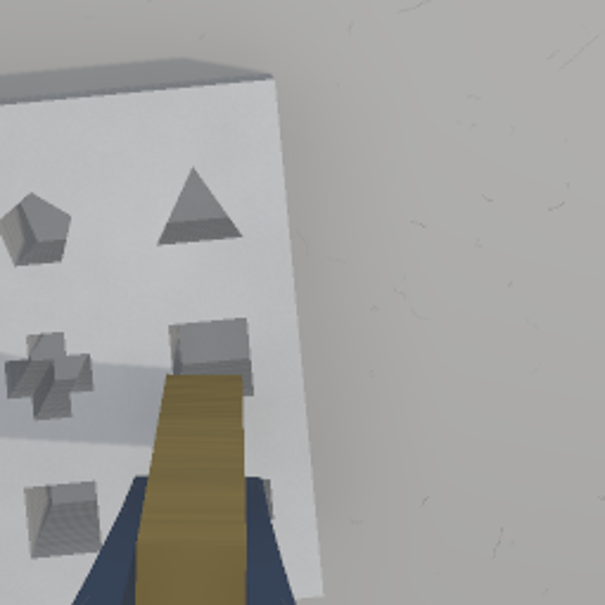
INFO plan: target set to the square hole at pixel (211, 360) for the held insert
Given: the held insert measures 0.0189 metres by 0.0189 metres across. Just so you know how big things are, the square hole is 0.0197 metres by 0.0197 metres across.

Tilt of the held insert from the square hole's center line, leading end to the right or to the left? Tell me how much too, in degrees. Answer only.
0.7 degrees left
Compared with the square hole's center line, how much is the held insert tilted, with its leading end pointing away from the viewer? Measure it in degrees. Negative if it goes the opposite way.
-2.3
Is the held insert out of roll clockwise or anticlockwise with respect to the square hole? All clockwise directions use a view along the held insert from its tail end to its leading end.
clockwise
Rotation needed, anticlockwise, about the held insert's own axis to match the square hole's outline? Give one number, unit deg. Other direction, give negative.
6.5
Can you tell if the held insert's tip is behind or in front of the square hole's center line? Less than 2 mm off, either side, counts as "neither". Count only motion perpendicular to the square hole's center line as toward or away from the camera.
behind
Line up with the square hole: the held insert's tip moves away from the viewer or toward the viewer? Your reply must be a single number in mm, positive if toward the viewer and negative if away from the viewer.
12.7
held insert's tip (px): (203, 411)
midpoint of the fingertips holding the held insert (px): (198, 485)
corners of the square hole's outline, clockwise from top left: (168, 325), (246, 317), (254, 395), (175, 403)
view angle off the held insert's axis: 28.6 degrees
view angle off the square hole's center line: 23.1 degrees
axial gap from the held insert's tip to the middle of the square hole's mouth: 0.6 mm
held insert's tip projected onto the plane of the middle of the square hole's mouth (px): (203, 410)
